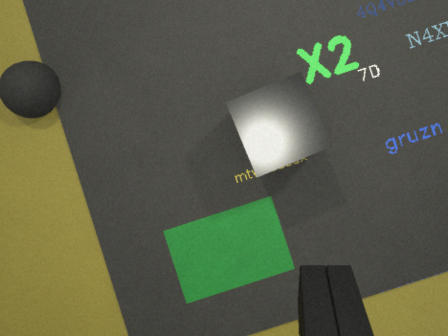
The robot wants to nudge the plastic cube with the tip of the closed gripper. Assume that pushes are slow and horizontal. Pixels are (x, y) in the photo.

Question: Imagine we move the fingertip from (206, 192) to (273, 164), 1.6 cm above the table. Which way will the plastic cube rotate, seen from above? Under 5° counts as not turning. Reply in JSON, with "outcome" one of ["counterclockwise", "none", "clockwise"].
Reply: {"outcome": "counterclockwise"}
